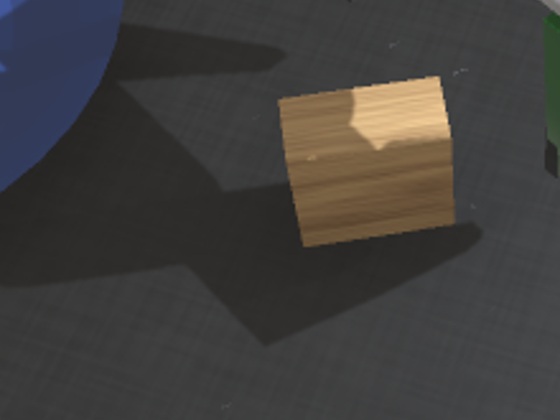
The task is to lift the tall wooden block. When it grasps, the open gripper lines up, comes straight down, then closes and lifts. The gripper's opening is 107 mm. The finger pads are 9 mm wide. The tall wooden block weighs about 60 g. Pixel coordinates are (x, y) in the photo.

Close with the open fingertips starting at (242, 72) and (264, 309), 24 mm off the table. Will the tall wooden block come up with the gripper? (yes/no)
no
